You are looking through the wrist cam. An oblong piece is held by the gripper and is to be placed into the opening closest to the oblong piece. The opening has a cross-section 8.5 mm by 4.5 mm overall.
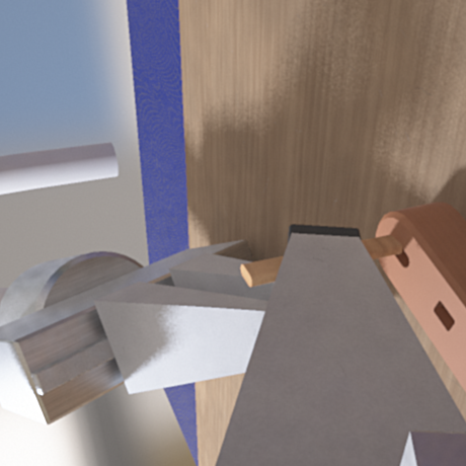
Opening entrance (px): (400, 254)
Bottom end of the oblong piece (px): (394, 244)
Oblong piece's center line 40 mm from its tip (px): (267, 271)
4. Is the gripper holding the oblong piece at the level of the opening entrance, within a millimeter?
Yes
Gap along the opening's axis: 0.3 mm
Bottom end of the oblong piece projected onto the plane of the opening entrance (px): (395, 243)
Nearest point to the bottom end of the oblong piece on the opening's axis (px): (399, 254)
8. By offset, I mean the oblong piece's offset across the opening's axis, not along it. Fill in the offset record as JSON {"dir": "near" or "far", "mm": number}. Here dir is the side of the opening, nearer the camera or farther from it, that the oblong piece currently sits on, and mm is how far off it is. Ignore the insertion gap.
{"dir": "far", "mm": 1.1}
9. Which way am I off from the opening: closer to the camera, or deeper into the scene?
Deeper into the scene.
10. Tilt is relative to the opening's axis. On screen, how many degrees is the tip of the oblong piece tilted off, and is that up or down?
2°, down
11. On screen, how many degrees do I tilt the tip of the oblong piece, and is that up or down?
2°, up
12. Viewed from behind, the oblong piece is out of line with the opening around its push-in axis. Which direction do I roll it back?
Clockwise
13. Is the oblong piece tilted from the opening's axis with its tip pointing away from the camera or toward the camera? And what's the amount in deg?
Toward, 1°
